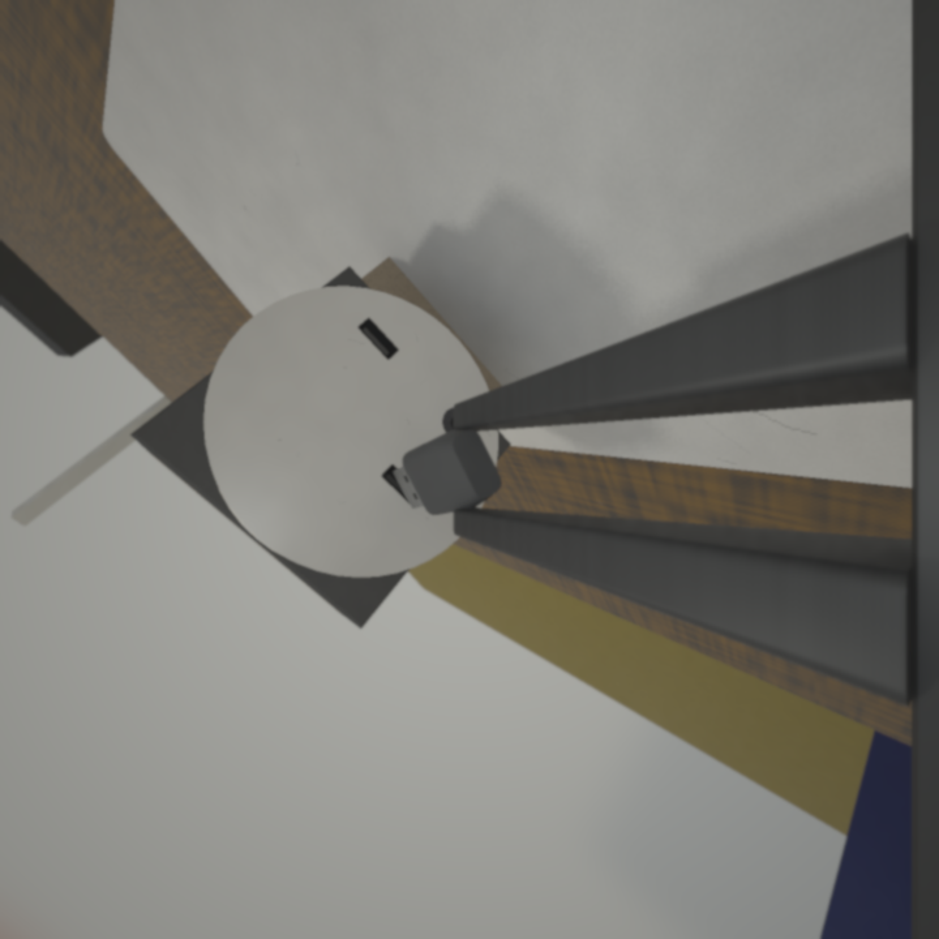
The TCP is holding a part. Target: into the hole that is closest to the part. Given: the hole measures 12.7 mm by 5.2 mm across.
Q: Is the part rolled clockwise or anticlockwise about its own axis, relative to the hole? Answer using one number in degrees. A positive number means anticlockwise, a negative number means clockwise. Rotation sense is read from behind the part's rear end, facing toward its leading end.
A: -19
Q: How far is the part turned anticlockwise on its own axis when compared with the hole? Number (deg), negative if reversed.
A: -19
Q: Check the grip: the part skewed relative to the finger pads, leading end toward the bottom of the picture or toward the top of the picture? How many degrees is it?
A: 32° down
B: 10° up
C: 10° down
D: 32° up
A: C
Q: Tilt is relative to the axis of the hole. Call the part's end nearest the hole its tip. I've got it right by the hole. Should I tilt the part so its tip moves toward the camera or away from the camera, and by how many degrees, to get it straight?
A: Tip away from the camera, 6°
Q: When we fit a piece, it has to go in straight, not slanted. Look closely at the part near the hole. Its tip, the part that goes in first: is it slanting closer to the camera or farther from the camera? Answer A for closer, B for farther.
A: A
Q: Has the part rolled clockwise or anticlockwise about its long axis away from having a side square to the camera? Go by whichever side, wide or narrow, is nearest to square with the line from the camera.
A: anticlockwise
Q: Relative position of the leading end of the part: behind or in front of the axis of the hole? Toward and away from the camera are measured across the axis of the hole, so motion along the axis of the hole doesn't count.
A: behind
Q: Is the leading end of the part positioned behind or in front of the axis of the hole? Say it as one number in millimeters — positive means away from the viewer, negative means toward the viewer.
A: 0.8
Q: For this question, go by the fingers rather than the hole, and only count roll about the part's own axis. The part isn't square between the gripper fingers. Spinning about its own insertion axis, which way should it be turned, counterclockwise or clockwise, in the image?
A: clockwise
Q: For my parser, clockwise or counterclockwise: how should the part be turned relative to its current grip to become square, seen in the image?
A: clockwise
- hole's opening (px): (402, 484)
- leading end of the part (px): (408, 486)
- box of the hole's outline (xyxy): [380, 463, 423, 506]
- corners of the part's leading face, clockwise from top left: (392, 471), (405, 464), (424, 501), (412, 509)
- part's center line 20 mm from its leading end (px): (442, 475)
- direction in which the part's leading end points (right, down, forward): [-0.53, 0.17, 0.83]
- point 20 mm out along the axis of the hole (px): (428, 477)
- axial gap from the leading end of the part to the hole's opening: 2.6 mm
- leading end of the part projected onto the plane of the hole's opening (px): (405, 487)
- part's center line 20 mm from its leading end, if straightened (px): (436, 480)
